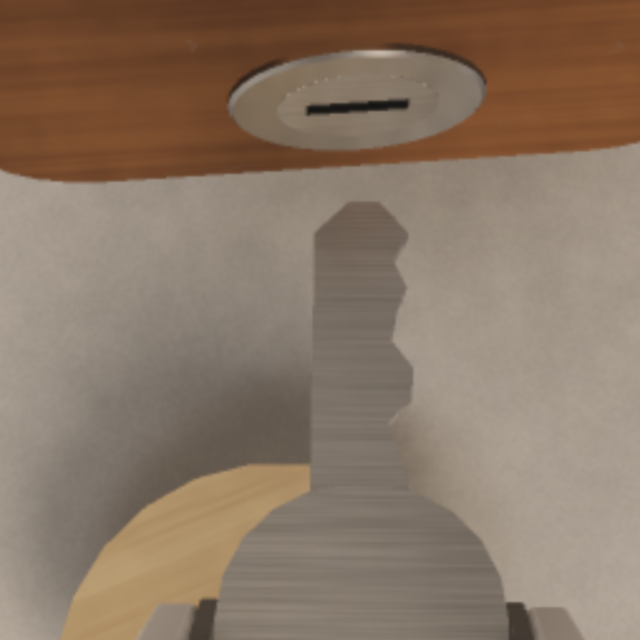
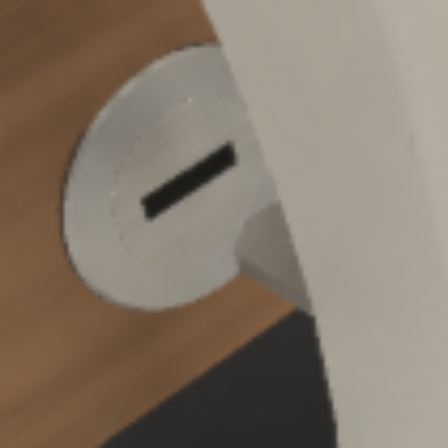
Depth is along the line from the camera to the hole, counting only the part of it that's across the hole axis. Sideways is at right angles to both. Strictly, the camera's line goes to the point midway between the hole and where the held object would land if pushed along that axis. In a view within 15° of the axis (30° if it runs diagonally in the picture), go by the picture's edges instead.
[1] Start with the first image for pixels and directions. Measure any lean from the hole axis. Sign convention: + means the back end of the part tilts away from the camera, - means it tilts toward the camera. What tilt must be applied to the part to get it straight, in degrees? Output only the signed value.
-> +4
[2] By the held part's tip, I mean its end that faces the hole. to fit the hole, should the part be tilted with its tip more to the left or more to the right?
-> left
